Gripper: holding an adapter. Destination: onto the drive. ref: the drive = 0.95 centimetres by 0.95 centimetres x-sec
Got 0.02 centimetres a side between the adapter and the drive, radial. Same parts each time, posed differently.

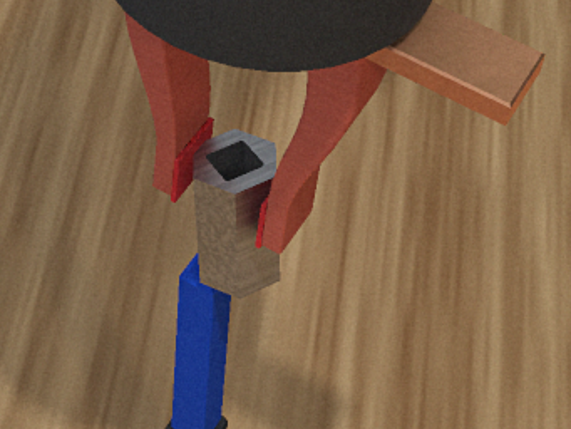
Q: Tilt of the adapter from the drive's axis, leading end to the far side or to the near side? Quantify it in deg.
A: Near side, 6°

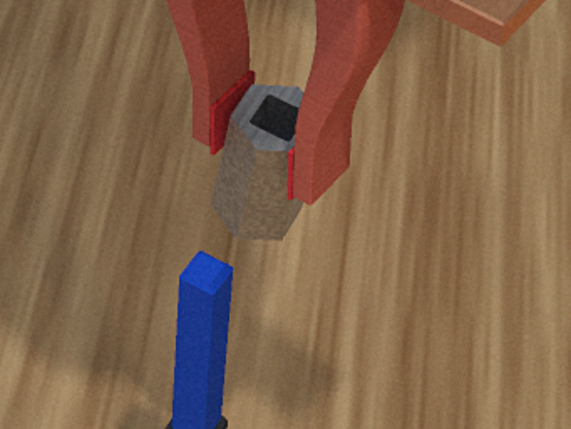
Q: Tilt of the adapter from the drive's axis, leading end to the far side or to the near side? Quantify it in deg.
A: Far side, 3°

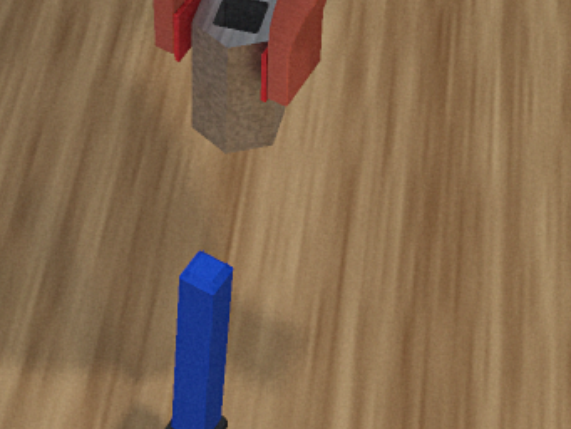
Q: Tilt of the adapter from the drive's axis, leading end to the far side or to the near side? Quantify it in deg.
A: 0°
